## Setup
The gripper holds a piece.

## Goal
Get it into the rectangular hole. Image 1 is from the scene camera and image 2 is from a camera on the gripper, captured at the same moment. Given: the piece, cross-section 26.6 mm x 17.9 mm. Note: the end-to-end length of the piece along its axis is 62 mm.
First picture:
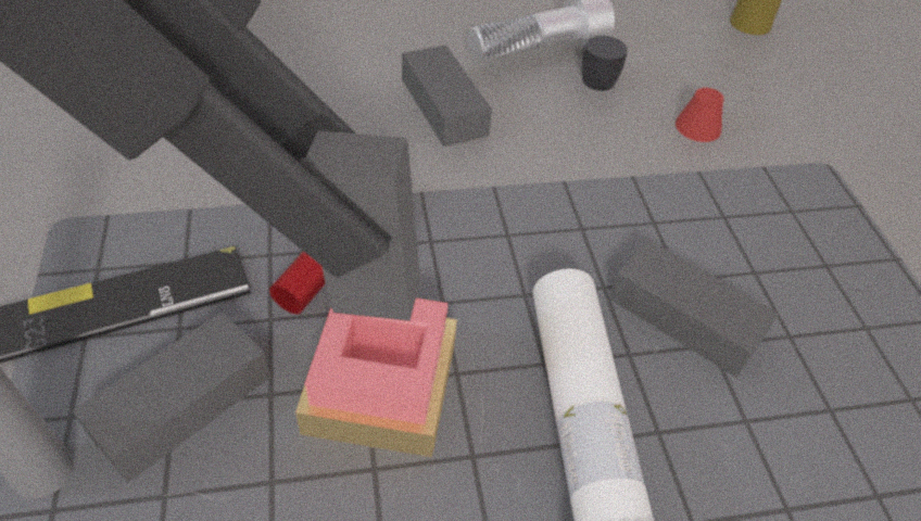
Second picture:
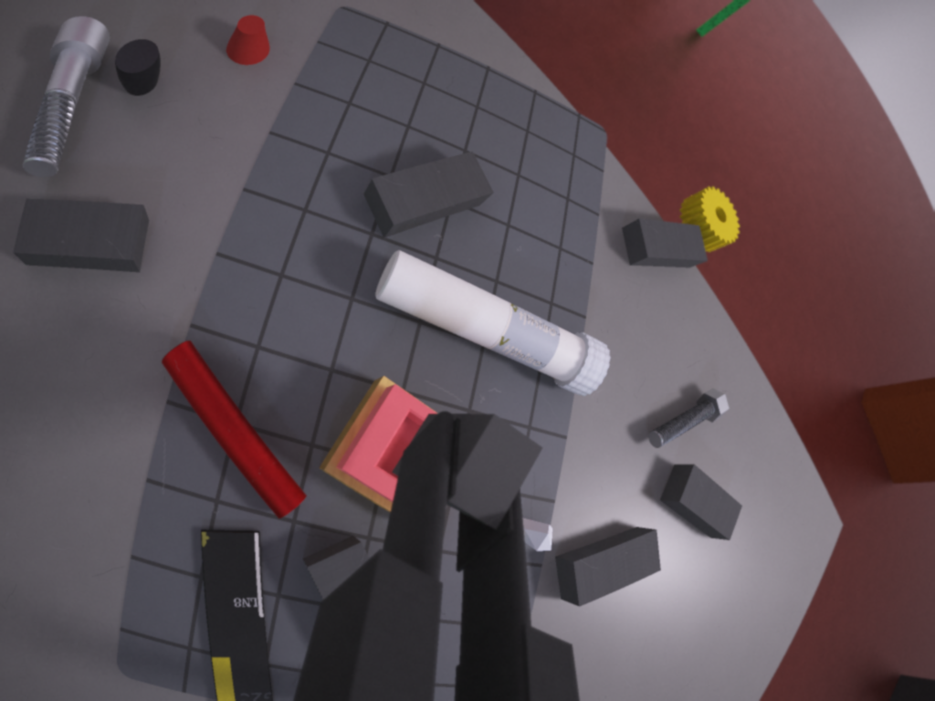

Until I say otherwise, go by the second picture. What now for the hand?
Swing the piece's tail end 4 deg toward the top of the picture and 3 deg to the far side, pivoting on its leading end. Move the piece 2 mm toward the top of the picture and 1 mm to the far side. Then guide it straight in.
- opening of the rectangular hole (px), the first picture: [384, 339]
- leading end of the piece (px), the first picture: [377, 297]
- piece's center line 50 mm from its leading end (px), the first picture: [360, 186]
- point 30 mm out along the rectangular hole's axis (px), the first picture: [382, 287]
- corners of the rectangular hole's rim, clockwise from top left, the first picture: [353, 313], [426, 325], [416, 367], [340, 354]
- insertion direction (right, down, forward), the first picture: [-0.06, 0.66, 0.75]
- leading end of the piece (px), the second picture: [429, 455]
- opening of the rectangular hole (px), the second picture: [411, 450]
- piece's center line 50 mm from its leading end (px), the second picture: [478, 468]
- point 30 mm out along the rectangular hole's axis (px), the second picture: [436, 450]
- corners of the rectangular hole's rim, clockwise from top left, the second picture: [410, 411], [444, 434], [413, 488], [376, 465]
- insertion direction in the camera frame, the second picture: [-0.41, 0.17, 0.90]
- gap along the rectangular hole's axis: 25 mm
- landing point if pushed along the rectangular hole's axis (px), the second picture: [409, 454]
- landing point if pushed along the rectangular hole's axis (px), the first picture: [379, 339]
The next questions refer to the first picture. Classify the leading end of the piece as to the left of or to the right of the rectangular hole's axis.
left
